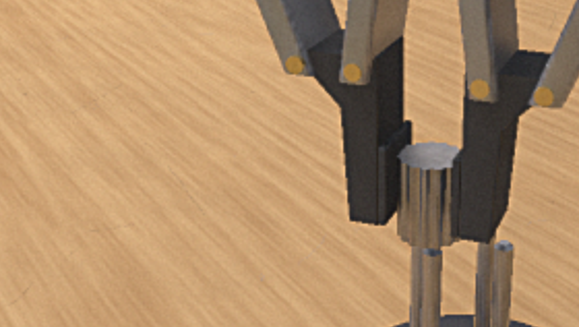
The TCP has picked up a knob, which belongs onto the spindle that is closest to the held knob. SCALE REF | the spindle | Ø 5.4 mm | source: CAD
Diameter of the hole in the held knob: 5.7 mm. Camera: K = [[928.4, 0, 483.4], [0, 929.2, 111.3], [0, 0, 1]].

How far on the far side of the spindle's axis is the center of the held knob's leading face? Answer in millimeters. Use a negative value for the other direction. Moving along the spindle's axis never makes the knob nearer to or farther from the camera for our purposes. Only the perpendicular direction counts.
-1.1
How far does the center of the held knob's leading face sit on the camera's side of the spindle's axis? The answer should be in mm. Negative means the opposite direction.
1.1
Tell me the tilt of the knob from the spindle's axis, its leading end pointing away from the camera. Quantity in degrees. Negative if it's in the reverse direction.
1
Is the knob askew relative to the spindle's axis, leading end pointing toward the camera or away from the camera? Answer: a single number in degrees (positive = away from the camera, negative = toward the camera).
1
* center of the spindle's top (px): (432, 247)
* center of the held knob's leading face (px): (430, 232)
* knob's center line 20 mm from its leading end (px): (431, 164)
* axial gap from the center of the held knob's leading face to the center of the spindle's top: 5.1 mm
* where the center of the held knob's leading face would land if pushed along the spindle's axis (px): (429, 249)
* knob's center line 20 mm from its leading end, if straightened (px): (432, 163)
